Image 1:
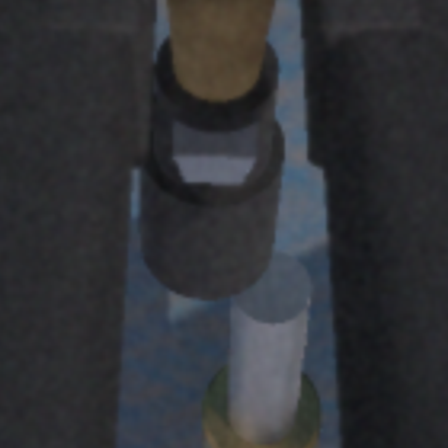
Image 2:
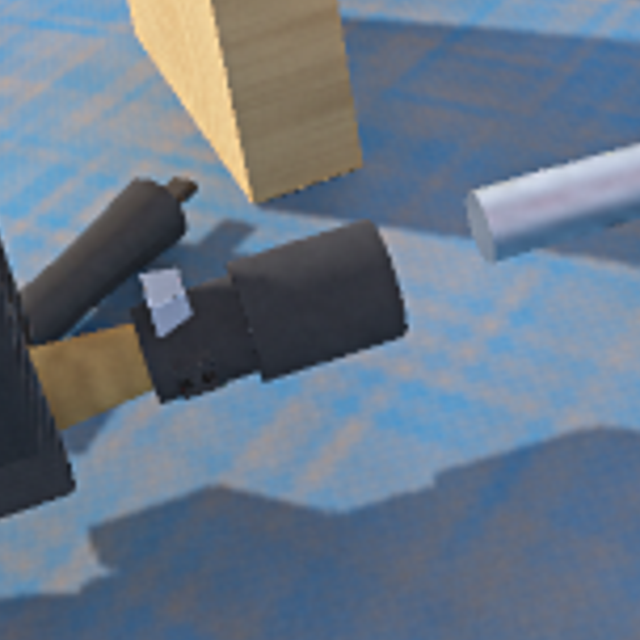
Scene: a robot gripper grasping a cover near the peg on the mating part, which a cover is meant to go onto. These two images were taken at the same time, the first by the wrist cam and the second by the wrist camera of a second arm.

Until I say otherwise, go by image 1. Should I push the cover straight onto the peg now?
No. Shift the cover 7.0 mm to the right and 2.6 mm away from the viewer. Then guide it straight on.
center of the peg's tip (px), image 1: (271, 286)
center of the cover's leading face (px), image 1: (207, 240)
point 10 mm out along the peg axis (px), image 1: (275, 238)
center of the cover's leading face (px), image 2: (387, 277)
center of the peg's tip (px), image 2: (480, 227)
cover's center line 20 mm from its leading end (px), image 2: (210, 334)
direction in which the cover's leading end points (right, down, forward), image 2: [0.93, -0.32, 0.19]
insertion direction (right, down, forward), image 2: [0.92, -0.31, 0.23]
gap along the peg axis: 13.3 mm
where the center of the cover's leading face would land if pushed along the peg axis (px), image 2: (501, 242)
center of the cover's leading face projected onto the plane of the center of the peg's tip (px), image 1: (206, 305)
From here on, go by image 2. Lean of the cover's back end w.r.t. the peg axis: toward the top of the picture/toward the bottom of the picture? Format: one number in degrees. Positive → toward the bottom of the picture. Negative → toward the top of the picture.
1
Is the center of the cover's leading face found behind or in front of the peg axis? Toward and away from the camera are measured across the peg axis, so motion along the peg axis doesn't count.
in front
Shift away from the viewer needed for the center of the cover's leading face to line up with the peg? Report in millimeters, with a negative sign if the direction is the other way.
7.1
